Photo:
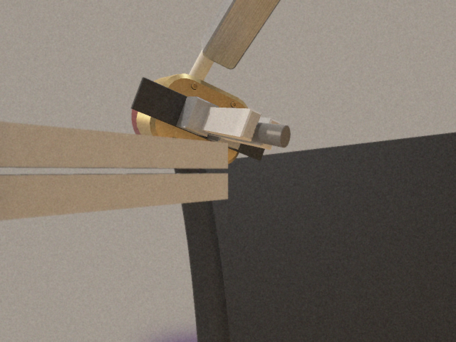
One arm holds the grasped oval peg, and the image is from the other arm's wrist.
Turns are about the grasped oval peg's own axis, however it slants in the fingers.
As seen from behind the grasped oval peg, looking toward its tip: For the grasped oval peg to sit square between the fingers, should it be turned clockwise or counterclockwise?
Counterclockwise
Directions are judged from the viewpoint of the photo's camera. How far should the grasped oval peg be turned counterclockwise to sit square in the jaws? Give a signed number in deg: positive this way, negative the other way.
-16
